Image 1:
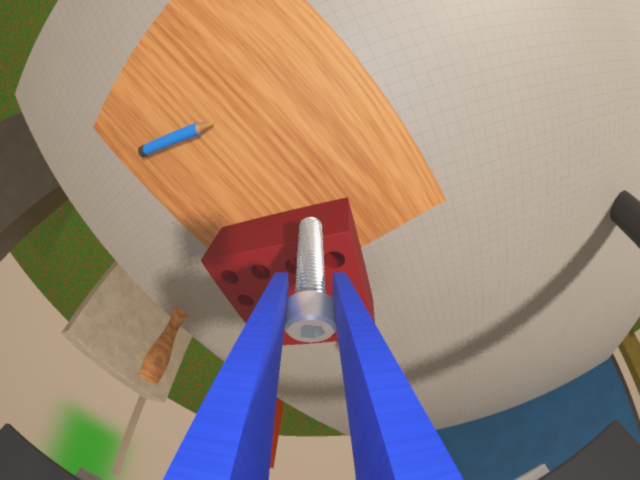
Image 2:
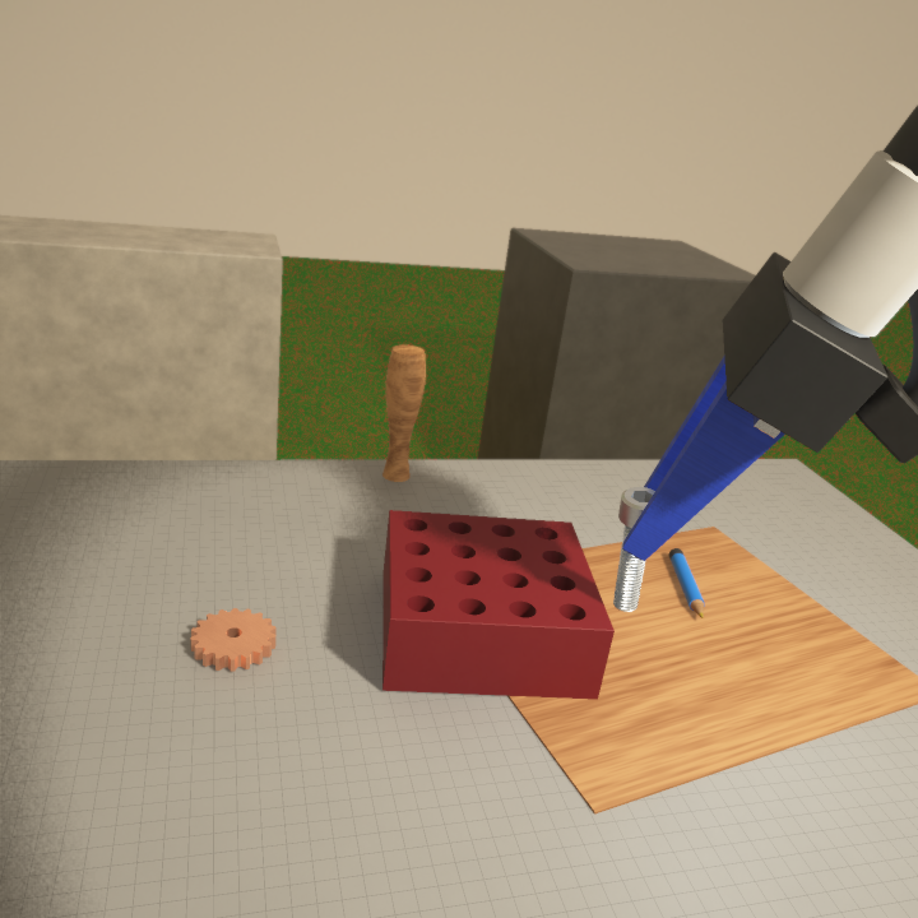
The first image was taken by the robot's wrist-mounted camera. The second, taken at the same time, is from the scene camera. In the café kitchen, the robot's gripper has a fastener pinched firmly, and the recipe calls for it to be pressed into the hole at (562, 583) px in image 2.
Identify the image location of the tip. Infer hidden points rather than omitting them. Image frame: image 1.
(310, 225)
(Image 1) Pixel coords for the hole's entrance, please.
(295, 266)
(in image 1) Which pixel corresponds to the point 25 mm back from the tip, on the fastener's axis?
(310, 250)
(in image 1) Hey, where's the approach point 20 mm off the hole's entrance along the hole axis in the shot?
(291, 284)
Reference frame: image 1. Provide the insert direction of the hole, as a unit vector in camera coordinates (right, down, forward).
[0.08, -0.59, 0.81]
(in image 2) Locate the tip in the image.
(625, 604)
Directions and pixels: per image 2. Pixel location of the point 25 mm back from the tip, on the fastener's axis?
(630, 573)
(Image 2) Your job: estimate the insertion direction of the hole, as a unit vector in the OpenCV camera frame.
[-0.12, 0.90, 0.43]
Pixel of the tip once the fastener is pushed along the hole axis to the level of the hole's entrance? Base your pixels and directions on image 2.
(624, 608)
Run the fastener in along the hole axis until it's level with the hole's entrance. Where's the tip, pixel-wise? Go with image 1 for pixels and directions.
(311, 223)
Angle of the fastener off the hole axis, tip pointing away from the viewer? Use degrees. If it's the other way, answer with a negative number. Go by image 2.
6.2
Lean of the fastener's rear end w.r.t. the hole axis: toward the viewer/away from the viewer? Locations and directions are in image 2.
toward
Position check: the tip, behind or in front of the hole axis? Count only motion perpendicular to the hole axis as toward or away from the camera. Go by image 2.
in front
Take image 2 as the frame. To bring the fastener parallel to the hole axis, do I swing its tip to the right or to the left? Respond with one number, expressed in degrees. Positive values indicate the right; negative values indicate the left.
-3.8
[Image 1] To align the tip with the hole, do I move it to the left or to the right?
left
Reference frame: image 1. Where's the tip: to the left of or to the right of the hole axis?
right
